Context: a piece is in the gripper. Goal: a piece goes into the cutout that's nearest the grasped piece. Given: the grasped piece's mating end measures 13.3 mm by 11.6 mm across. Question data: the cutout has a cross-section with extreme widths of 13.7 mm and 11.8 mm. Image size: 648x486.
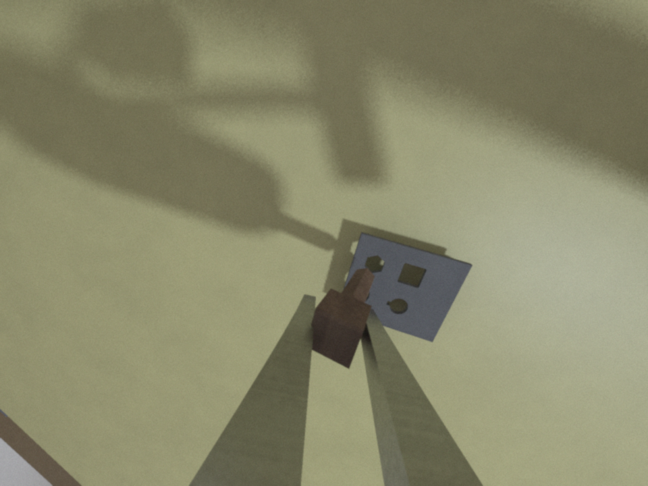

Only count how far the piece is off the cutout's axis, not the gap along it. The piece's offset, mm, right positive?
-6 mm

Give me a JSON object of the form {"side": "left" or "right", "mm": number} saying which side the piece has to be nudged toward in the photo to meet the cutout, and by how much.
{"side": "right", "mm": 6}

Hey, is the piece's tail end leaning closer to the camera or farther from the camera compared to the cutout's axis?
Closer

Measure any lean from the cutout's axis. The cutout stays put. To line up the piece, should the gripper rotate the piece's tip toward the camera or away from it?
Rotate the tip 3° toward the camera.

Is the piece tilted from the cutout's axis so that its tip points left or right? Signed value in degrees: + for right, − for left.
10

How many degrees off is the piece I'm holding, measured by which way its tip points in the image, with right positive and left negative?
10°

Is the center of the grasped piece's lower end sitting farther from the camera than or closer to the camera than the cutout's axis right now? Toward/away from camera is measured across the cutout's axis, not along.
Farther

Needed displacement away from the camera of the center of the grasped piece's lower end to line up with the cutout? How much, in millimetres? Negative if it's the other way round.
-3
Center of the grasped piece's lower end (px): (364, 277)
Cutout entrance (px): (374, 264)
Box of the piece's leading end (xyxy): [354, 268, 374, 286]
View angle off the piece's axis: 25 degrees
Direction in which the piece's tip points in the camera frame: [0.36, -0.24, 0.90]
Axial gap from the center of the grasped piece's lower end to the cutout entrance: 14 mm
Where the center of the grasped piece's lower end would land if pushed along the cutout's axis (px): (364, 268)
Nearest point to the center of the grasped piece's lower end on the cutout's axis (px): (375, 273)
